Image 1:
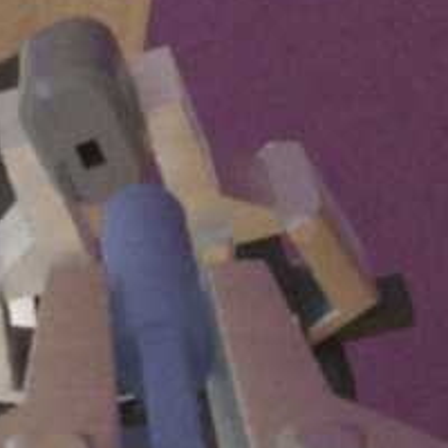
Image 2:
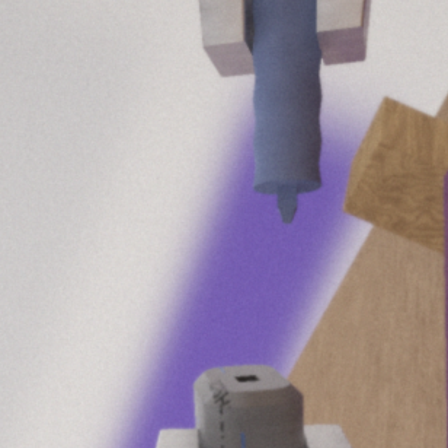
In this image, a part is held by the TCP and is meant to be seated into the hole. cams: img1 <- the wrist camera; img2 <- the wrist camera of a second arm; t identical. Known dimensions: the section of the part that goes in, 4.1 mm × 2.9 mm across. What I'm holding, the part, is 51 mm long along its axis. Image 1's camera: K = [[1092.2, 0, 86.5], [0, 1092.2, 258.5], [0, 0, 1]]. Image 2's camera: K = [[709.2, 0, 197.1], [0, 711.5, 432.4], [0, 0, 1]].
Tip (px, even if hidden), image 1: (141, 205)
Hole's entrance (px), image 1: (90, 154)
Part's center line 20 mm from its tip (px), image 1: (153, 288)
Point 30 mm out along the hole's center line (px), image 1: (97, 288)
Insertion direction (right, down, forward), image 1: [-0.03, -0.62, 0.78]
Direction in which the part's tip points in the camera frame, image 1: [-0.02, -0.49, 0.87]
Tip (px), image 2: (287, 223)
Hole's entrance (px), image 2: (247, 378)
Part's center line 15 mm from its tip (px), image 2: (287, 120)
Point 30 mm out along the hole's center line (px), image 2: (239, 172)
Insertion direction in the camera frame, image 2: [0.06, 0.96, 0.28]
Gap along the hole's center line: 22.6 mm
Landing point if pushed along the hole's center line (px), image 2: (290, 369)
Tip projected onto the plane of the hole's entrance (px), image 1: (130, 111)
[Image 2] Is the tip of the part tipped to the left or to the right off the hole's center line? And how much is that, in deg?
1 degree left
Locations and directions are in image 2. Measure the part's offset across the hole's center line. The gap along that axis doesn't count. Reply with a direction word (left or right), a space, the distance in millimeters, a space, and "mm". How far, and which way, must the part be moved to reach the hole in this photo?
left 6.8 mm
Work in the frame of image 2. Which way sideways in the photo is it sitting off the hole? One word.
right
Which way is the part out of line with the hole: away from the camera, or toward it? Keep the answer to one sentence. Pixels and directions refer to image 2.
It is out of line away from the camera.
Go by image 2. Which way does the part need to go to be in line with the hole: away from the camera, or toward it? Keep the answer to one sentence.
It needs to go toward the camera.
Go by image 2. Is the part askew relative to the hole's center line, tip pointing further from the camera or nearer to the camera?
Nearer
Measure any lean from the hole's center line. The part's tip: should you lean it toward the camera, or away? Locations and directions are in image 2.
away
